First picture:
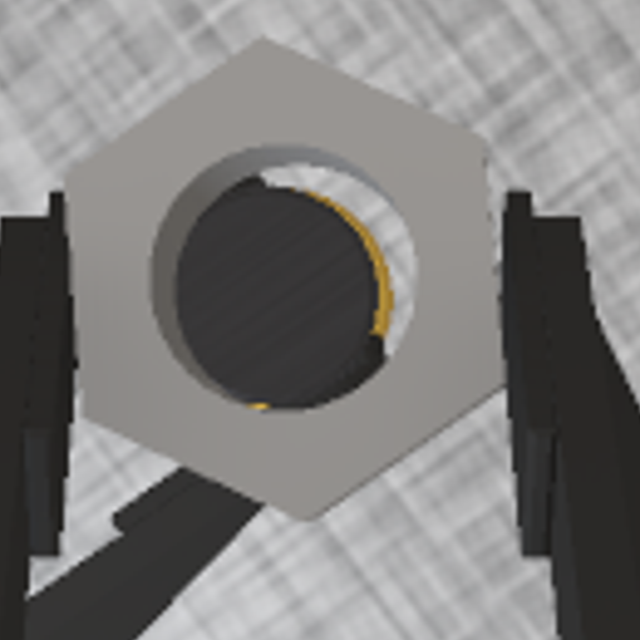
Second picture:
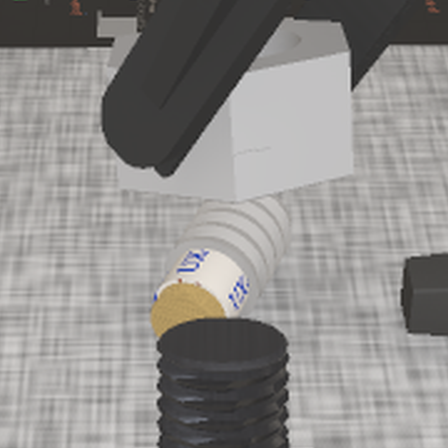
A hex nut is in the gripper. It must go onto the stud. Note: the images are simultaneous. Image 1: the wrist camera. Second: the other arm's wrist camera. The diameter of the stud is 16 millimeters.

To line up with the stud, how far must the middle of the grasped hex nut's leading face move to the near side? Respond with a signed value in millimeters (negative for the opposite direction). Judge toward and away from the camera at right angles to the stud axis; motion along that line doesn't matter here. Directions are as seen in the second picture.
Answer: +2

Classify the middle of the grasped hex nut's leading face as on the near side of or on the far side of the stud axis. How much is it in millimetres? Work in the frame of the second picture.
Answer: 2 mm to the far side

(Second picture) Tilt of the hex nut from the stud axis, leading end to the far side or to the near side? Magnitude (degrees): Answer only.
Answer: 1° to the far side

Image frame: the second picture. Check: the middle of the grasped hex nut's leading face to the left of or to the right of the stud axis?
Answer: right

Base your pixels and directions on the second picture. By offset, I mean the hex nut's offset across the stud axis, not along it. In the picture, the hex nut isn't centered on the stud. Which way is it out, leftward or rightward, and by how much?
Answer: Rightward, 1 mm

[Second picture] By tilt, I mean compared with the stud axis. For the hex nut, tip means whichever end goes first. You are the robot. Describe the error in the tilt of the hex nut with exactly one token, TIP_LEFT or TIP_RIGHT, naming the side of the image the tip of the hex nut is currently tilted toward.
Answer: TIP_RIGHT

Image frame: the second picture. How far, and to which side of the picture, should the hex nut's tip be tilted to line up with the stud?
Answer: 4° to the left
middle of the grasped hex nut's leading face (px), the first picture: [298, 290]
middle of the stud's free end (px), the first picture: [268, 295]
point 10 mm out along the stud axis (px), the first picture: [263, 293]
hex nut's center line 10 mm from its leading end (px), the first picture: [286, 281]
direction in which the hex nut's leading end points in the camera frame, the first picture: [0.09, 0.07, 0.99]
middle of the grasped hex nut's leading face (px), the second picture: [235, 164]
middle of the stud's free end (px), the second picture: [222, 339]
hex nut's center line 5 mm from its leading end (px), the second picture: [232, 121]
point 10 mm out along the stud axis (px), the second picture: [222, 258]
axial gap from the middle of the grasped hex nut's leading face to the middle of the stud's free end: 20 mm
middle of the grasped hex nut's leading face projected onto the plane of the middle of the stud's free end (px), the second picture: [234, 332]
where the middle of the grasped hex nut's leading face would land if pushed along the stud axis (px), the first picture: [304, 294]
